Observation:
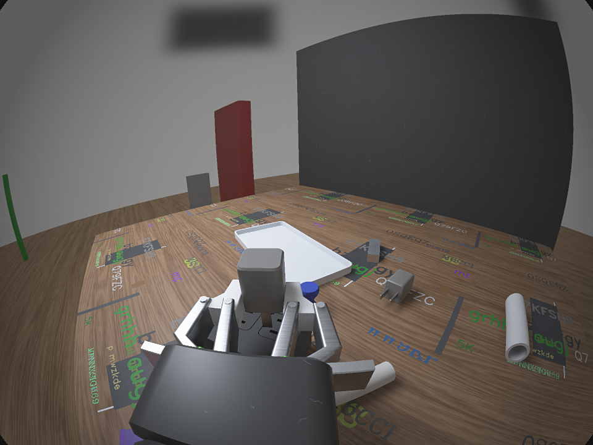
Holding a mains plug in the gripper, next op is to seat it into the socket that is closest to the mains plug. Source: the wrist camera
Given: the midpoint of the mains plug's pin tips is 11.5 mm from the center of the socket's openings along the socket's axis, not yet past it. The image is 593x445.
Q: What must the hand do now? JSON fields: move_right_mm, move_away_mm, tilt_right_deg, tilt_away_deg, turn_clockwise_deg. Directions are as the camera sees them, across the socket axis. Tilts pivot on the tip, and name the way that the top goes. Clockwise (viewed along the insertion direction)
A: {"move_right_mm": 6.1, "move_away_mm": 4.0, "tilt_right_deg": 0, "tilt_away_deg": 2, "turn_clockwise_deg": 20}
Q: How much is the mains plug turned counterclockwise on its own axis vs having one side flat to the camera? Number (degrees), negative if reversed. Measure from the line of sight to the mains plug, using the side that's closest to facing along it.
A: -12.1
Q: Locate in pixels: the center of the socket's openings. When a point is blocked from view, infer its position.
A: (278, 326)
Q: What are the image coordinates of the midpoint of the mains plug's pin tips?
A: (268, 320)
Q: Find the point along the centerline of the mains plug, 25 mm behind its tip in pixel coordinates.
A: (265, 293)
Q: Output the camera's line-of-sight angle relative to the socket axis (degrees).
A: 44.1
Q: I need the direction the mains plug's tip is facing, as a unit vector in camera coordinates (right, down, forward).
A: [0.02, 0.93, 0.38]
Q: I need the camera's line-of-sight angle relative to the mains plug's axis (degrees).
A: 43.7
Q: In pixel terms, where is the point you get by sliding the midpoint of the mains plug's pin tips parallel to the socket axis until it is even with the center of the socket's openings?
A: (270, 331)
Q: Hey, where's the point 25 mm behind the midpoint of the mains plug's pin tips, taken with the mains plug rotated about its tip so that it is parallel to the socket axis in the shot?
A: (265, 292)
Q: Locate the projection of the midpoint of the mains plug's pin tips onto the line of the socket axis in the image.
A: (277, 315)
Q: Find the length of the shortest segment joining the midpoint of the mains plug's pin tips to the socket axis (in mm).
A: 7.3
